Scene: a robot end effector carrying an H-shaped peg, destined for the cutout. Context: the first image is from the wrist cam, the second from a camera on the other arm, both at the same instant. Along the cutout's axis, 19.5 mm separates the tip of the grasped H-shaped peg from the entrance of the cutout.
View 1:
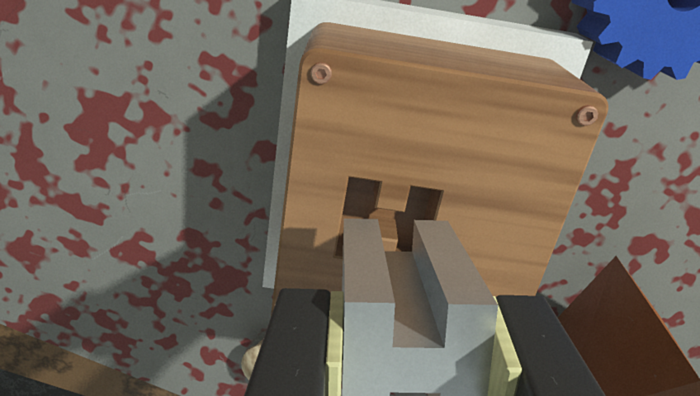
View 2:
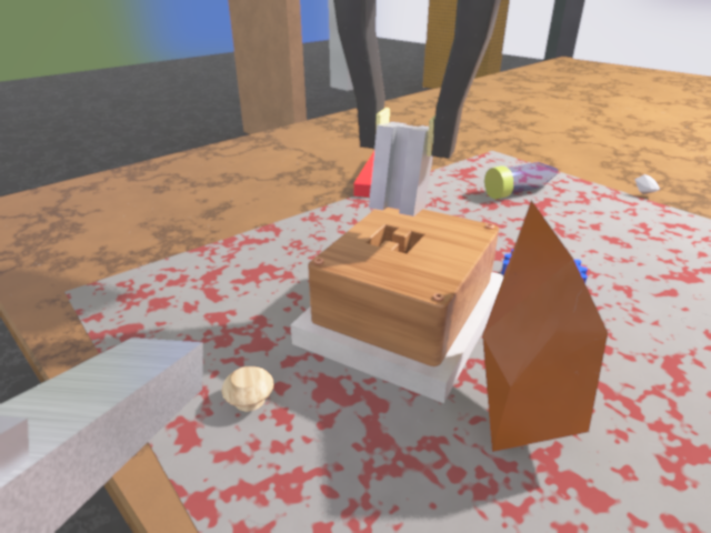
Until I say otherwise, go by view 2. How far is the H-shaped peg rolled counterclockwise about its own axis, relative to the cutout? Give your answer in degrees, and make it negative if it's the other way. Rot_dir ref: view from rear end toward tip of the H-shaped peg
7
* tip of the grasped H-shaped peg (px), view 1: [393, 267]
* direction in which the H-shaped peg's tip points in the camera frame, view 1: [-0.01, -0.28, 0.96]

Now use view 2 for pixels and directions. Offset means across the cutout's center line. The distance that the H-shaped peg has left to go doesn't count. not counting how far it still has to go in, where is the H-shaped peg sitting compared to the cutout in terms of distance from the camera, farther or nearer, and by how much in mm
nearer, 0.7 mm
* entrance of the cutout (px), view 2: [395, 238]

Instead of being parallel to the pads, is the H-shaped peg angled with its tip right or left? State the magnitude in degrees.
1° left
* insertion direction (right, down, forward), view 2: [0.00, 0.85, 0.53]
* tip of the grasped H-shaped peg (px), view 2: [397, 207]

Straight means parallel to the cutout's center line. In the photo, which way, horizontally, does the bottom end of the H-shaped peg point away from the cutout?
Left

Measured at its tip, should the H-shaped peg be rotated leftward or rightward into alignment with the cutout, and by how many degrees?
Rightward, 4°
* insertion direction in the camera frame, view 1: [0.01, -0.46, 0.89]
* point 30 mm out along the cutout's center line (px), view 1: [393, 292]
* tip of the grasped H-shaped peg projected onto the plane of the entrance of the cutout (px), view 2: [396, 238]
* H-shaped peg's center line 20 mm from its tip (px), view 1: [402, 306]
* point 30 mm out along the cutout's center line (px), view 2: [397, 188]
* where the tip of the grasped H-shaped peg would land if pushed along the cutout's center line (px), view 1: [389, 226]
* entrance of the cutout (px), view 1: [386, 225]

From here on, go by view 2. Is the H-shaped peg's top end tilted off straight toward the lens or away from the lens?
Away from the lens, 11 degrees.
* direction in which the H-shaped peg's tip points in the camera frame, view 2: [-0.09, 0.92, 0.37]

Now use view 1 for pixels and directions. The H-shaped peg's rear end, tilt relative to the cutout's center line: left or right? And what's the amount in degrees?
3° right

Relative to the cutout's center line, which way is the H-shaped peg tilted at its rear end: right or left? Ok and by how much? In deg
3° right

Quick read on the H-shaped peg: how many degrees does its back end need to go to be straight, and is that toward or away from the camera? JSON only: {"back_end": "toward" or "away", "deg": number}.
{"back_end": "away", "deg": 11}

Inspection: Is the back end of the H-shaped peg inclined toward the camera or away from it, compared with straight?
The back end is inclined 11° toward the camera.
